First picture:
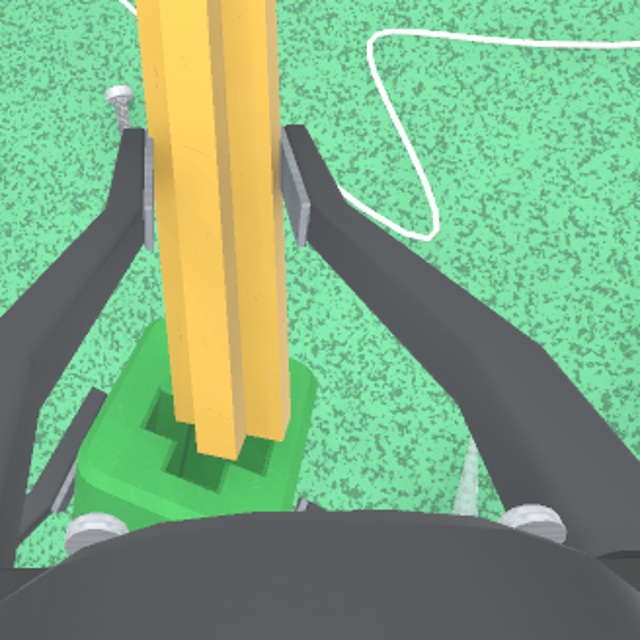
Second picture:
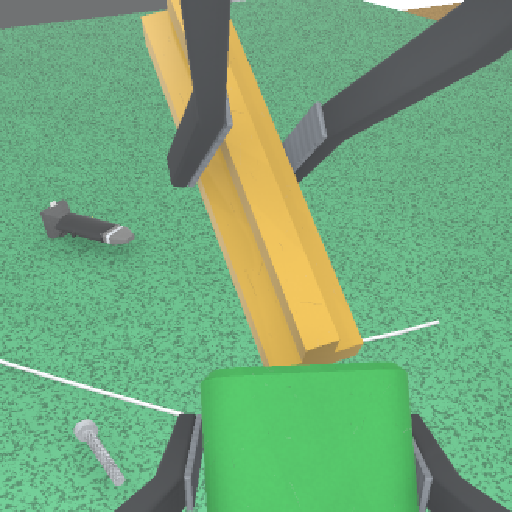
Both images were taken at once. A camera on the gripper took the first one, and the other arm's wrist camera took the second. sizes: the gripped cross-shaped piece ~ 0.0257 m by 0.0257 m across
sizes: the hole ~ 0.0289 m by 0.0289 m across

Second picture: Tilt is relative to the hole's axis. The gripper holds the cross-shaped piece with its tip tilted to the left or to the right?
The tip is tilted to the right.

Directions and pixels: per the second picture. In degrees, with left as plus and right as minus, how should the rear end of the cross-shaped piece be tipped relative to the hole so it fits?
-16°

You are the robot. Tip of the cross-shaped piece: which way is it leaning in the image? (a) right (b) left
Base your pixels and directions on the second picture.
a

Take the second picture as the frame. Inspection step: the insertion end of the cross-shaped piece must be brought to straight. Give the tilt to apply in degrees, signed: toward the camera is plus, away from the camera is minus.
-5°

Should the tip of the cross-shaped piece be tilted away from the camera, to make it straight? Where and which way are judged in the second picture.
Yes

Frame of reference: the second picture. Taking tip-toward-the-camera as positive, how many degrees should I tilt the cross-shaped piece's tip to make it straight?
-5 degrees

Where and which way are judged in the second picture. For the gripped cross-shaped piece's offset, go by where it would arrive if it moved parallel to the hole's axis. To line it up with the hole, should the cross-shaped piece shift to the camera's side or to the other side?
the camera's side

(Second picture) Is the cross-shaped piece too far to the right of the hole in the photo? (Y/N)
Y
